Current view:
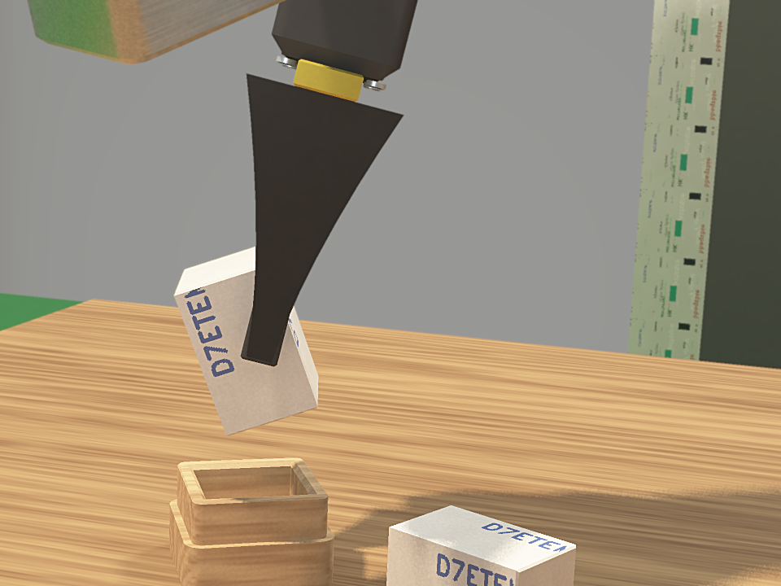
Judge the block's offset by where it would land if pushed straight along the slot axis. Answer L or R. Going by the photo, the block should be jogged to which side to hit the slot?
L

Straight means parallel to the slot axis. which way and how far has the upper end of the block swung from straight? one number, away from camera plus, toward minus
-4°

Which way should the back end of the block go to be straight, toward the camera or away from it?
Away from the camera, by 4°.

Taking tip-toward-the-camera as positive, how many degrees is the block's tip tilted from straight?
-4 degrees

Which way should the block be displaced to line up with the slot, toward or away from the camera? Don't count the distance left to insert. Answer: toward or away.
away

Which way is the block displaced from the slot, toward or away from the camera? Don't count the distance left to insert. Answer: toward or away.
toward

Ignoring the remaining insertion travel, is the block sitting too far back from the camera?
No.

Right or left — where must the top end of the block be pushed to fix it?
It must be pushed to the right.

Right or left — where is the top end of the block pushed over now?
It is pushed over to the left.

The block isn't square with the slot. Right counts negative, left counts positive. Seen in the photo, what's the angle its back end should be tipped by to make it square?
-20°
